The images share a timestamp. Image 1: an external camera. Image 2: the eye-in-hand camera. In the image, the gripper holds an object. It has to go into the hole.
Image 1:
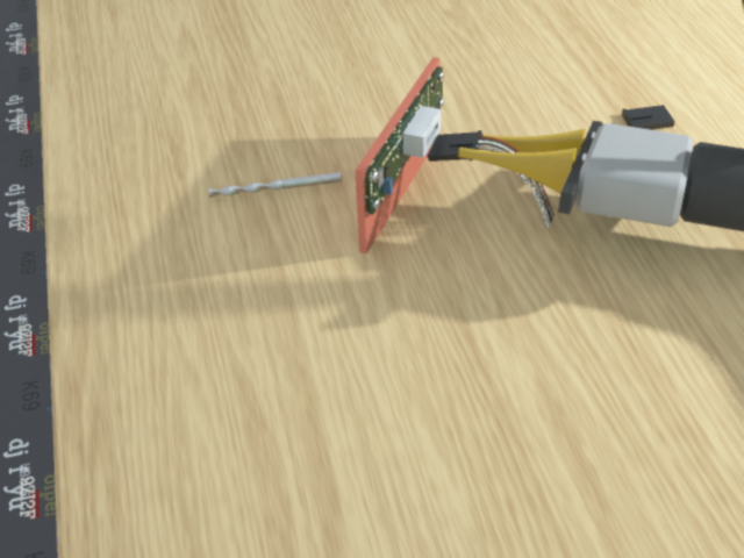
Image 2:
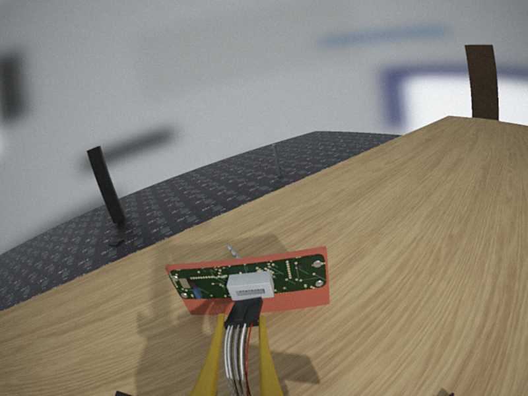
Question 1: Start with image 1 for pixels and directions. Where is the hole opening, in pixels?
[432, 133]
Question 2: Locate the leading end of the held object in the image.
[433, 147]
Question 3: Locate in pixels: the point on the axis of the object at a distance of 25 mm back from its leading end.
[473, 145]
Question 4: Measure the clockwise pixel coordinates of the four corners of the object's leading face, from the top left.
[437, 134], [439, 140], [428, 162], [426, 155]
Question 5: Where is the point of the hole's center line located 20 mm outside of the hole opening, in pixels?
[466, 140]
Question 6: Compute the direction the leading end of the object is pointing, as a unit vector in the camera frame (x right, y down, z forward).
[-0.86, -0.01, 0.51]
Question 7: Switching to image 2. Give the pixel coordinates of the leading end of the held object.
[249, 301]
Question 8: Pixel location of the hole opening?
[250, 292]
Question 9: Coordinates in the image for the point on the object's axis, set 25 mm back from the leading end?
[241, 322]
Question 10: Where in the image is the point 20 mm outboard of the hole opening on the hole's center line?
[247, 316]
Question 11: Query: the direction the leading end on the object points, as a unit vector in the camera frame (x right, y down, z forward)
[0.12, -0.10, 0.99]
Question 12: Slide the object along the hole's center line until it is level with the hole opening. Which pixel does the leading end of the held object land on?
[249, 300]
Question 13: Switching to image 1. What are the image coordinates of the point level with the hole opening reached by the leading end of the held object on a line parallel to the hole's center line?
[430, 147]
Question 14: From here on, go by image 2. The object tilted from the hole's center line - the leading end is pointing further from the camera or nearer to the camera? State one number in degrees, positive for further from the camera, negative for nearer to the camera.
+16
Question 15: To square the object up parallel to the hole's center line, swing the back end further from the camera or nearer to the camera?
Further
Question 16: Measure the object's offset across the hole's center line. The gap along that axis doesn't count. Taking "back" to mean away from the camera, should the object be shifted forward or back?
forward
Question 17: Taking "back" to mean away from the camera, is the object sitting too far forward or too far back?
too far back
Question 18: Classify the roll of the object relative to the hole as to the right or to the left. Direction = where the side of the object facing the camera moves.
Left
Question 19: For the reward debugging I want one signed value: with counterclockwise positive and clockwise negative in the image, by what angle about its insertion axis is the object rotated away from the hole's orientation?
7°
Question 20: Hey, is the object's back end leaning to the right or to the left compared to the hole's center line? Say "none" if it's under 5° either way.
Left
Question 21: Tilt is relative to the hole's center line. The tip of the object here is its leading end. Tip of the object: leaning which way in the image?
Right
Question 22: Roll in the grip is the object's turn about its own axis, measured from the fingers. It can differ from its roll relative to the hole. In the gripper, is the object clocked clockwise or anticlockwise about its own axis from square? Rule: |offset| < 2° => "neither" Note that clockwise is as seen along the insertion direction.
Anticlockwise
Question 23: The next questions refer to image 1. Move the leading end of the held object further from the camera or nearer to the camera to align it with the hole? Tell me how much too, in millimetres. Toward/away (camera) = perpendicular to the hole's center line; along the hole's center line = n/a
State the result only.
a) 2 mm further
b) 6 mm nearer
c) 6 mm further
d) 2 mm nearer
d
